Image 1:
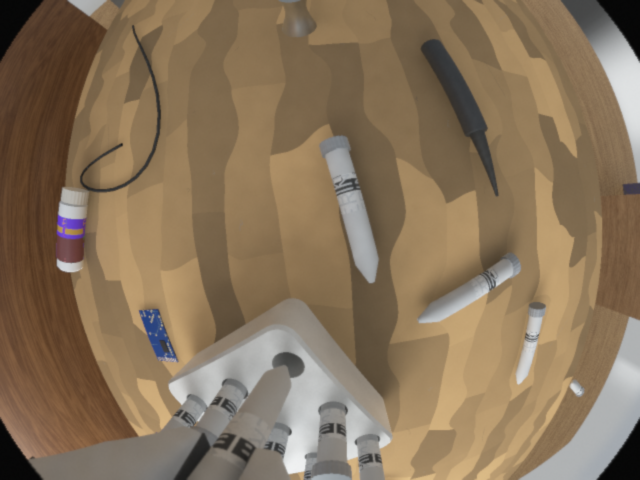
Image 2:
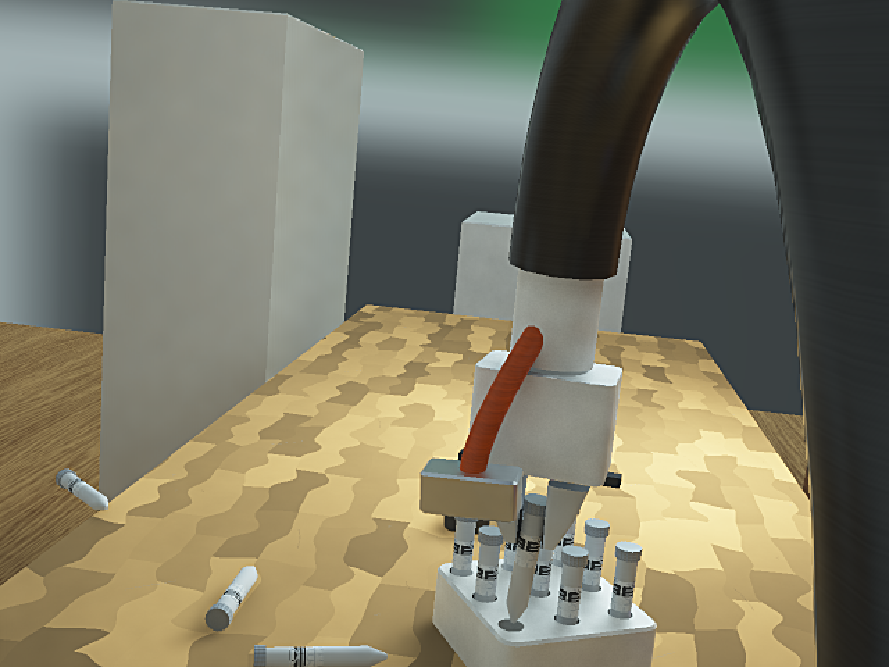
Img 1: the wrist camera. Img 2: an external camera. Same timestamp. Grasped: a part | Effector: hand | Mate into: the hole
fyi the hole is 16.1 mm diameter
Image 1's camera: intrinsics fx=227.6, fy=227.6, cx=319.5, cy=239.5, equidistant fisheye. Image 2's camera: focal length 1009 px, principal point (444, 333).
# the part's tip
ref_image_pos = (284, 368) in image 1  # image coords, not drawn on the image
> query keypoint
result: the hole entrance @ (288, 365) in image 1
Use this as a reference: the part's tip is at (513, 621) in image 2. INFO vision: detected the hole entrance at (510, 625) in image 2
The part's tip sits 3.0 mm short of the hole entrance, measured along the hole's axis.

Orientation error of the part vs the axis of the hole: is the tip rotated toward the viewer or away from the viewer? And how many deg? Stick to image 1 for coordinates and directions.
Away, 1 degree

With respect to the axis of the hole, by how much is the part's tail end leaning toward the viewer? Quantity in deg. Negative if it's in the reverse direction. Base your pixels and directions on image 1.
1

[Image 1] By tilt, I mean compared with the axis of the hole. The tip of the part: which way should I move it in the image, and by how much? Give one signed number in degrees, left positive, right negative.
6°

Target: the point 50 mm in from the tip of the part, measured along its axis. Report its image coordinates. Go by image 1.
(239, 446)

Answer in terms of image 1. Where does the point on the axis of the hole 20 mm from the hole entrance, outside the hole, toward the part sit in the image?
(279, 392)

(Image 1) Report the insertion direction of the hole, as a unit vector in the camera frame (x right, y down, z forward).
[0.06, -0.07, 1.00]

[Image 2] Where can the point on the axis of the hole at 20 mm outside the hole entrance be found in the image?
(514, 594)

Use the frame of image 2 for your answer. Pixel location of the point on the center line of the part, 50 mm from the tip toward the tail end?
(528, 547)

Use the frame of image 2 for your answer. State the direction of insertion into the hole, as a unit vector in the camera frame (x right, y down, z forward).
[-0.09, 0.98, 0.19]

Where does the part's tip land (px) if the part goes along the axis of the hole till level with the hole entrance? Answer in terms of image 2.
(512, 626)

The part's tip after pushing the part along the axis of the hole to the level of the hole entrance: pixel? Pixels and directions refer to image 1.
(285, 364)
